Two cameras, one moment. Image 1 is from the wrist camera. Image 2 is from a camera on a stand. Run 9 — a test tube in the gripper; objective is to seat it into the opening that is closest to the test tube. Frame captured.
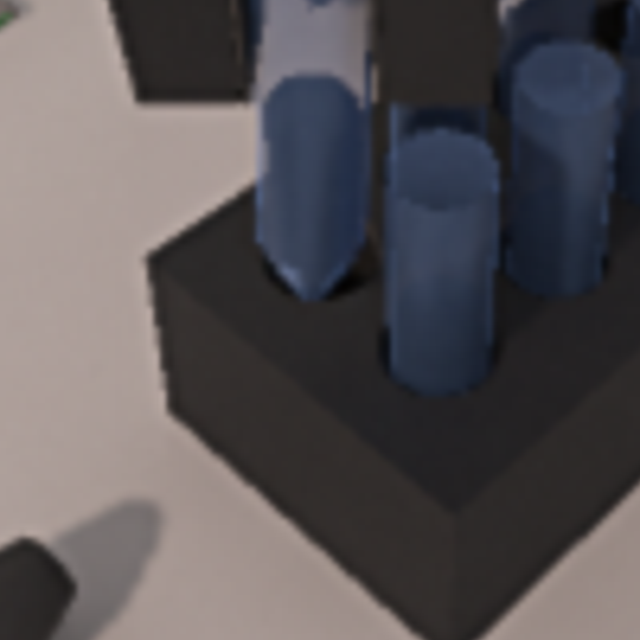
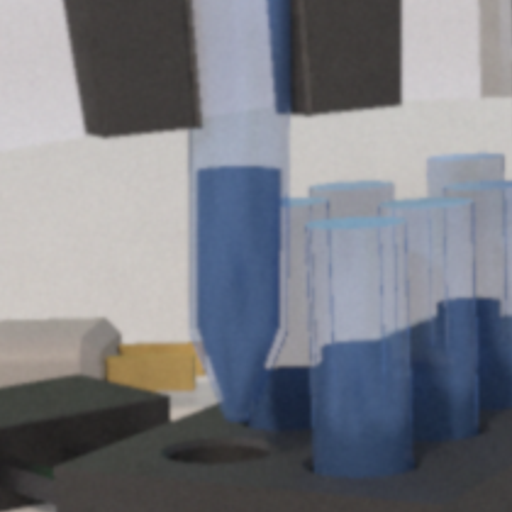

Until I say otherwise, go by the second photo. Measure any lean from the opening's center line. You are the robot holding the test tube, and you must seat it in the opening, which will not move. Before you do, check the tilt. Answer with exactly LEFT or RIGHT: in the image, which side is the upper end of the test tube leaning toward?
RIGHT
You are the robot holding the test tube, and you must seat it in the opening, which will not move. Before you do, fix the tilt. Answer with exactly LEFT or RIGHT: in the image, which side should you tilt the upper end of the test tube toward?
LEFT
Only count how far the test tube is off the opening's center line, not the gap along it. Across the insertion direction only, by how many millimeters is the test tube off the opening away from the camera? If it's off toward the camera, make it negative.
-9.2 mm
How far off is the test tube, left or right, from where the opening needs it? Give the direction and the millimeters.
2.2 mm right
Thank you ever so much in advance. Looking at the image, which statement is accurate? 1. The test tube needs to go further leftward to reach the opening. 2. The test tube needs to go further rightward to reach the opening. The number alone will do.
1
